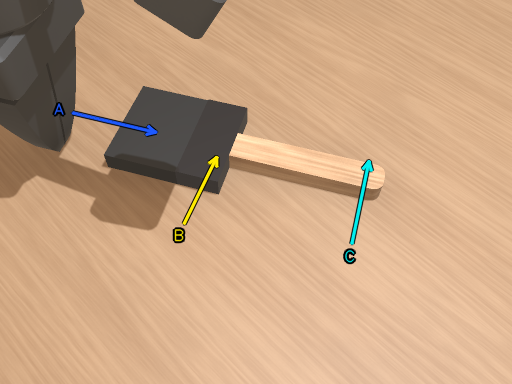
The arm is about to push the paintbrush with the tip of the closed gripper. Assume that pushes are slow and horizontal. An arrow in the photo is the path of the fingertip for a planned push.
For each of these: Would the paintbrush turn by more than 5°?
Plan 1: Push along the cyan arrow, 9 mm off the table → Yes.
